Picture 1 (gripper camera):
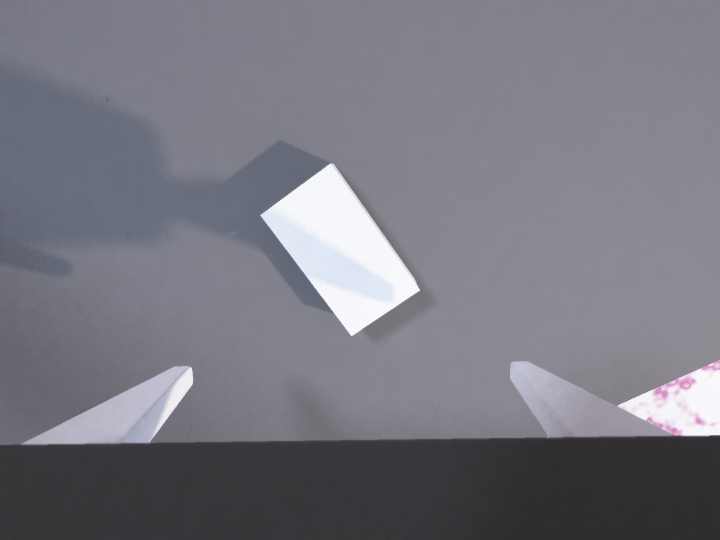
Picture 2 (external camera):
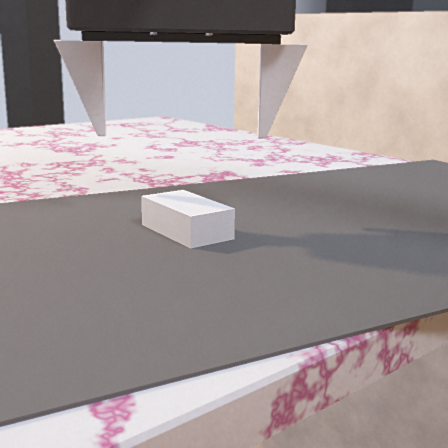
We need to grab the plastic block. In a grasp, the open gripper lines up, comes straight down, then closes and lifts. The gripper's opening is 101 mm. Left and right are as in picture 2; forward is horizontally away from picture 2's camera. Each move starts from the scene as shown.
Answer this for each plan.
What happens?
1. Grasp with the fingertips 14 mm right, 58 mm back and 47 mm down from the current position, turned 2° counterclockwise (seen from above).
A finger catches its edge, and pushes it aside.
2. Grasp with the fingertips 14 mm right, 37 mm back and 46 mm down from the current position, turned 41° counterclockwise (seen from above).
It's held firmly, and lifts cleanly.
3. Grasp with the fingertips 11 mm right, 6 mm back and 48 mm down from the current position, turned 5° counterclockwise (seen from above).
A finger catches its edge, and pushes it aside.
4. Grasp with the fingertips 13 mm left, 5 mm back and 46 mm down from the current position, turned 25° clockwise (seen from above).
A finger catches its edge, and pushes it aside.
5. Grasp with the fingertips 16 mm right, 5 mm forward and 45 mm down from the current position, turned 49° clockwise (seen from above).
The fingers miss it, and close on air.
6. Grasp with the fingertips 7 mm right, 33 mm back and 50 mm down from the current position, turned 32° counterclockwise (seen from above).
It's held firmly, and lifts cleanly.
